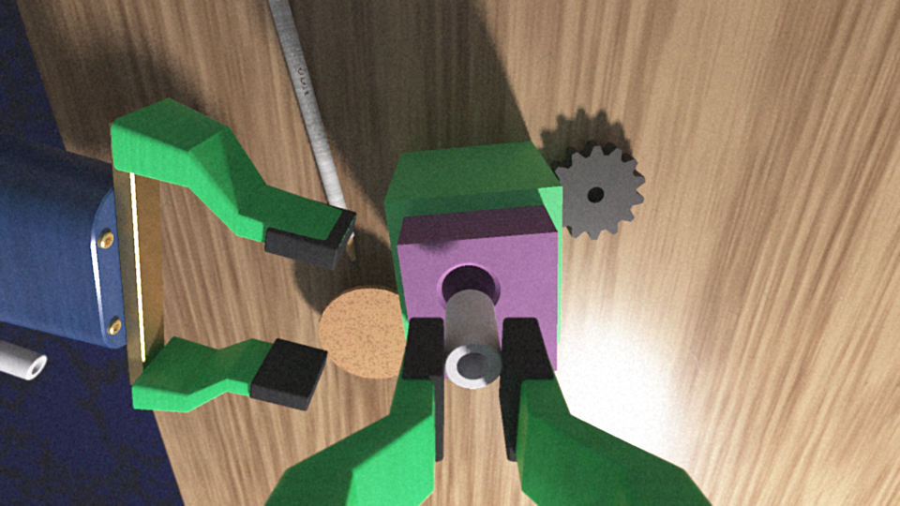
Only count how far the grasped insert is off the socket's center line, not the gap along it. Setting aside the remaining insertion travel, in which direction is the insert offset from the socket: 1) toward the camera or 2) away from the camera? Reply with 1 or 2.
1
